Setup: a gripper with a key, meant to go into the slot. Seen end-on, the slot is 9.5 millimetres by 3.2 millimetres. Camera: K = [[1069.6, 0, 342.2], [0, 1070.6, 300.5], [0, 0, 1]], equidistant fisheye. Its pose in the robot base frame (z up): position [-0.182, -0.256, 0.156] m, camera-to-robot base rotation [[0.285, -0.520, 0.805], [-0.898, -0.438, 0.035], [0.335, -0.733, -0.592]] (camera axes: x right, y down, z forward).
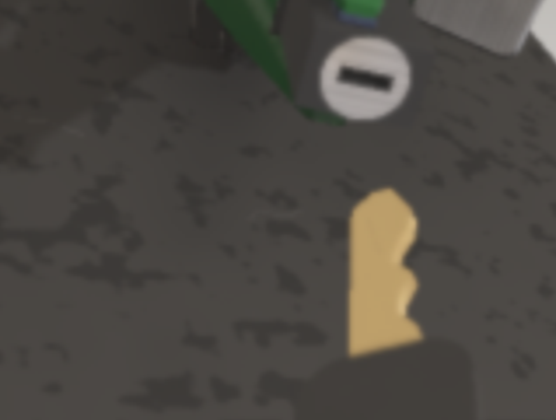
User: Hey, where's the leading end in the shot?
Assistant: [383, 197]
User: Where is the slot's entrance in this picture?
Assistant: [365, 79]
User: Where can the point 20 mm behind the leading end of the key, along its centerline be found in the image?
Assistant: [385, 285]
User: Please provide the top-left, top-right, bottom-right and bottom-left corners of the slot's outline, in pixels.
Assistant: [340, 64], [395, 76], [390, 93], [335, 81]
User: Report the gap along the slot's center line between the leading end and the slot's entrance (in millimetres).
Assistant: 27
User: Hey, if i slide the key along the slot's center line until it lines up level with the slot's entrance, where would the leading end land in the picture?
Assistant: [358, 117]
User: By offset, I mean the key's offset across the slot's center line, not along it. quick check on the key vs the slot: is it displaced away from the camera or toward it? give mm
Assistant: away from the camera, 6 mm
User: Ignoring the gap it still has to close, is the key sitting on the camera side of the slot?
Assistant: No
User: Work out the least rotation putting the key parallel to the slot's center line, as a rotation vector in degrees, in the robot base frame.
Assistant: [-2, 7, 6]
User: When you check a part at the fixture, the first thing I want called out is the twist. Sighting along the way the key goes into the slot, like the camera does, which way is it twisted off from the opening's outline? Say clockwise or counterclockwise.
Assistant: counterclockwise
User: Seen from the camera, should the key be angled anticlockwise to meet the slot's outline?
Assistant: No
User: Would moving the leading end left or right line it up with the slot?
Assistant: right
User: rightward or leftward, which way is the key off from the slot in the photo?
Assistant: leftward
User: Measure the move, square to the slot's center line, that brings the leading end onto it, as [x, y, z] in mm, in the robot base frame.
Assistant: [0.2, 1.4, 6.9]
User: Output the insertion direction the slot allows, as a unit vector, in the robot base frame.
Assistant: [0.92, 0.39, -0.10]
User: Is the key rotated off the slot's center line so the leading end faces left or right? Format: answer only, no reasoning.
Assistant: right
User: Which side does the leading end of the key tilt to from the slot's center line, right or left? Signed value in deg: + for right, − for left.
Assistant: 9
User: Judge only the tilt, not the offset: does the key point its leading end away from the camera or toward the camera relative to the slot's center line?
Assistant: toward
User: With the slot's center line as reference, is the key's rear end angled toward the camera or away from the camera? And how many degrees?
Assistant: 3 degrees away
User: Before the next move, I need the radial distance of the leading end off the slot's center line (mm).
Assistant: 7
